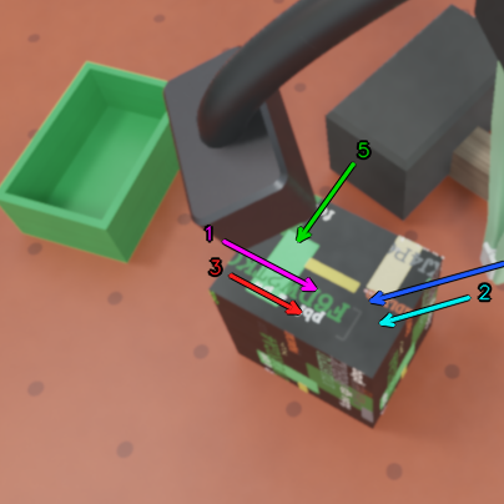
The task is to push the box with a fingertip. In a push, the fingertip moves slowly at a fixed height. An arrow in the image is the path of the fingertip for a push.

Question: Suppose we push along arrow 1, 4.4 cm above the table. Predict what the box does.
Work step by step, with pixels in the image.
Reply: The push goes from [224, 241] to [314, 288].
In the image, it goes mostly right.
The center of mass is at [332, 309]. Projected to the push's height, it's at [331, 300].
The push's line passes through the center of mass.
Pushing right, through the center of mass, slides it with almost no turn.
Answer: It slides along with almost no turn.
